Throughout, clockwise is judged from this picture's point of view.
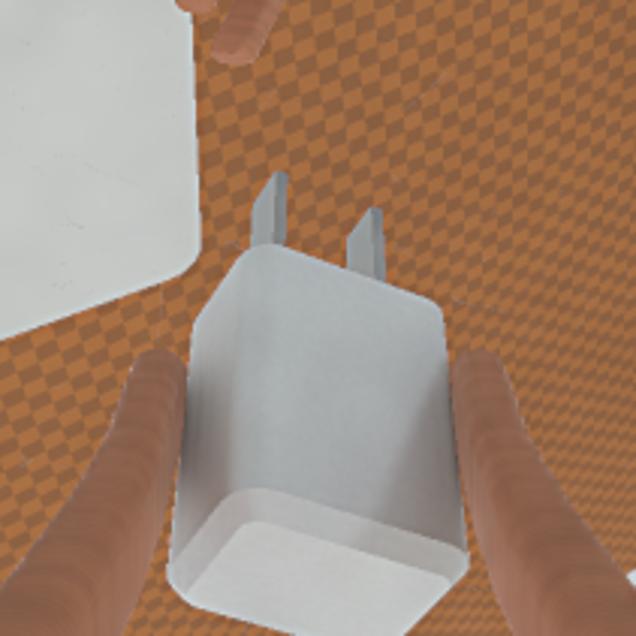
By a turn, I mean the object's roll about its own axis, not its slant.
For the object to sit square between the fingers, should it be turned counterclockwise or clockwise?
counterclockwise
